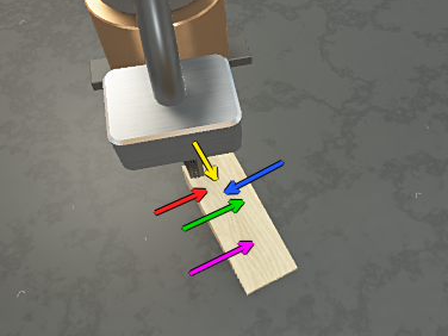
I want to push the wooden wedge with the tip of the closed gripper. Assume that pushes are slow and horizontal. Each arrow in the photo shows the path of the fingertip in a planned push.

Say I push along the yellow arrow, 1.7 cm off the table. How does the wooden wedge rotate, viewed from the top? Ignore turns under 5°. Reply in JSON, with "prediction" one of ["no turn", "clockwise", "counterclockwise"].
{"prediction": "no turn"}
